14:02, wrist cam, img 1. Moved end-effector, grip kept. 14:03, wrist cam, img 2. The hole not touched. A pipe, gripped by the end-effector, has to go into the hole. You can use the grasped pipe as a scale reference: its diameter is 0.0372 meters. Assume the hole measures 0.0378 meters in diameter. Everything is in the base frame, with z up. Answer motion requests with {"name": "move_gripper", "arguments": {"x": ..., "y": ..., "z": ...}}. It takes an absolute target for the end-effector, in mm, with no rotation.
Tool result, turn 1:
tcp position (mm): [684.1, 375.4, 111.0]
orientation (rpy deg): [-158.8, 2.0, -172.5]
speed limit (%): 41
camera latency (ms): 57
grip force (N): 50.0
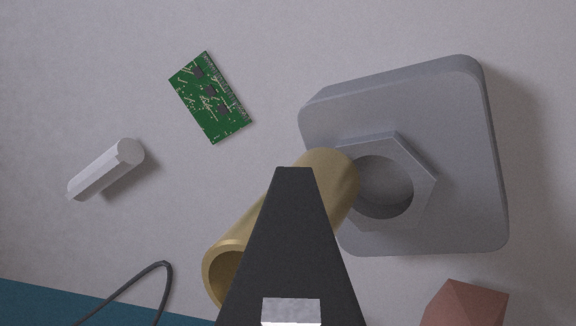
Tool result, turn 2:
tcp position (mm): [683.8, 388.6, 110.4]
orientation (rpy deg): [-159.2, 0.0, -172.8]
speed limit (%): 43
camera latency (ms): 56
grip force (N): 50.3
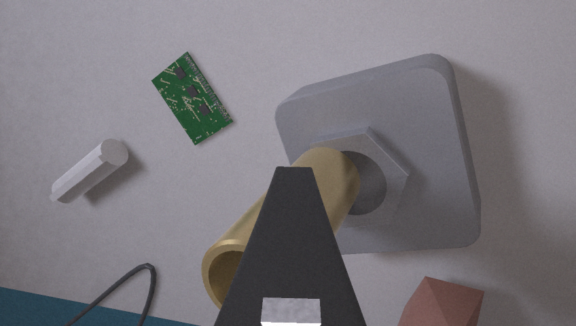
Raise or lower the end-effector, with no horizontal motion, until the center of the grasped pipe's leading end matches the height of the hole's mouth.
{"name": "move_gripper", "arguments": {"x": 683.8, "y": 388.6, "z": 109.4}}

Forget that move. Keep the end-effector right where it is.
{"name": "move_gripper", "arguments": {"x": 683.8, "y": 388.6, "z": 110.4}}
